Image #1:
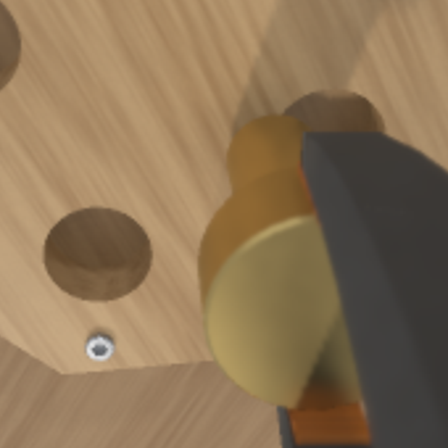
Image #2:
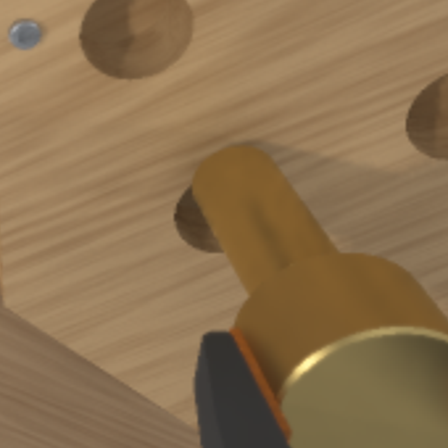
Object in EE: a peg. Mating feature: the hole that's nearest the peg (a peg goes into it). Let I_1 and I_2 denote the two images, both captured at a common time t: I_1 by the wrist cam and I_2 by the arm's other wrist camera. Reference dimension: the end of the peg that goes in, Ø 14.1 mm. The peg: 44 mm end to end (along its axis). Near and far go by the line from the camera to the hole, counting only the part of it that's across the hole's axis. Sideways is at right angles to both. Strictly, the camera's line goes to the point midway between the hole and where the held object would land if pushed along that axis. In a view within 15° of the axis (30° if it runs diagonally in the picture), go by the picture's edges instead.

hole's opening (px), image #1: [327, 144]
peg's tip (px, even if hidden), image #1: [272, 155]
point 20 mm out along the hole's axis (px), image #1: [356, 203]
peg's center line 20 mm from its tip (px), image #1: [290, 216]
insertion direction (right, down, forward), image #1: [0.00, -0.49, 0.87]
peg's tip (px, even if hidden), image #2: [232, 177]
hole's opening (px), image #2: [226, 212]
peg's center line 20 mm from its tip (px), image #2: [288, 265]
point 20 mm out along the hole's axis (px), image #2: [280, 304]
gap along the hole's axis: 1.6 mm
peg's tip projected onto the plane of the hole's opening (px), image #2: [228, 170]
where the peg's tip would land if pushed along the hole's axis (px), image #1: [270, 151]
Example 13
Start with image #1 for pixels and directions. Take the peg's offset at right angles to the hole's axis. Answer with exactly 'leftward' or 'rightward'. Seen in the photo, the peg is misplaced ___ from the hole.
leftward
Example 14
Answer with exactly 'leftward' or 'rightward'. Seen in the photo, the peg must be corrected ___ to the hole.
rightward
